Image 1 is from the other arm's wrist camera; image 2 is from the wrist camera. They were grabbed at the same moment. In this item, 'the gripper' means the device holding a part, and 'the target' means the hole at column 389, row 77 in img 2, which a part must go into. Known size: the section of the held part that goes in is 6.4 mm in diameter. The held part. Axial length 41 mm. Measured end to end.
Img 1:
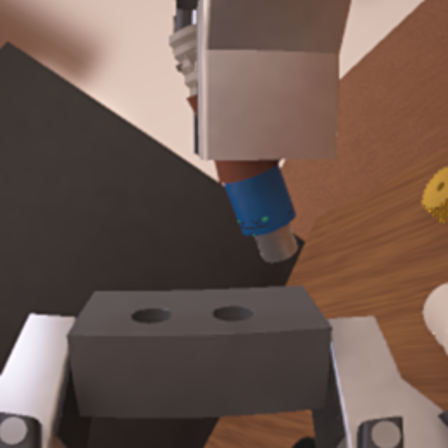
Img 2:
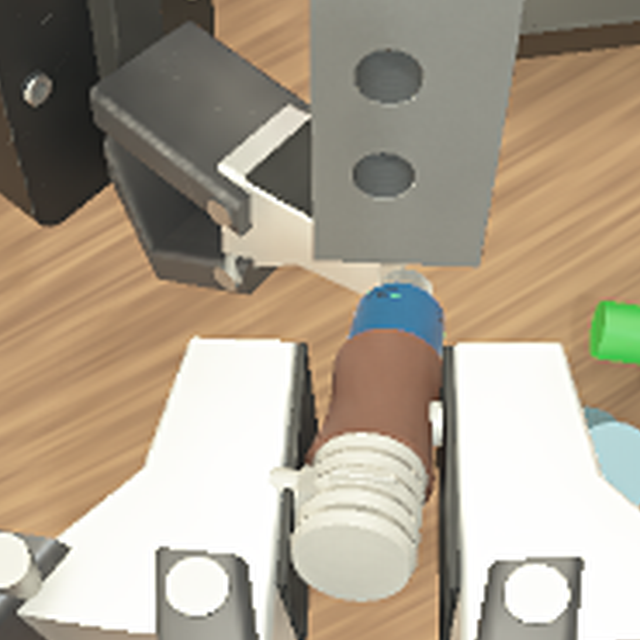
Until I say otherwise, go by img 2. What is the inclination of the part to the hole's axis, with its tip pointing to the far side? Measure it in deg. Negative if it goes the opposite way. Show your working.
If it were straight, the part would be seen about 51° from end-on
It's seen about 31° from end-on
Its rear end leans 51 - 31 = 20° to the near side, so its tip points to the far side
Answer: 20

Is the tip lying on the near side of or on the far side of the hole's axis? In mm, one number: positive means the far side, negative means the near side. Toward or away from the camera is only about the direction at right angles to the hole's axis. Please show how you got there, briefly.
Img 2: tip at [405, 292], hole at [389, 77]
Img 1: tip at [280, 253], hole at [151, 315]
Let g be the gap along the axis, d the offset away from img 2's camera, and s the offset to the right in img 2
s ≈ 2.2 mm
In img 2 it looks 23.8 mm out along the axis: 0.61 g + 0.79 d - 0.02 s = 23.8
In img 1 it looks 8.9 mm out along the axis: 0.92 g - 0.03 d + 0.38 s = 8.9
Solving: g = 9.5 mm, d = 22.8 mm
Answer: 22.8

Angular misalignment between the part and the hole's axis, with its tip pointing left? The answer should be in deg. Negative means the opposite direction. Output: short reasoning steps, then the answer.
Tip at [405, 292]
30 mm back along its center line: [369, 472]
If it were straight, that would be at [404, 541]
The difference has a component of 34.8 px left
At about 11.49 px/mm, that's 34.8 / 11.49 = 3.0 mm
Its rear end leans asin(3.0 / 30) = 6° that way, so its tip points right
Answer: -6
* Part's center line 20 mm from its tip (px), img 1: [241, 146]
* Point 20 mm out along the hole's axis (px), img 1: [144, 199]
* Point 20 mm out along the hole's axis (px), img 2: [384, 221]
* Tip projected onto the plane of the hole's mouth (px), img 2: [406, 230]
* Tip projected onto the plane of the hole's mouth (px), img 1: [279, 304]
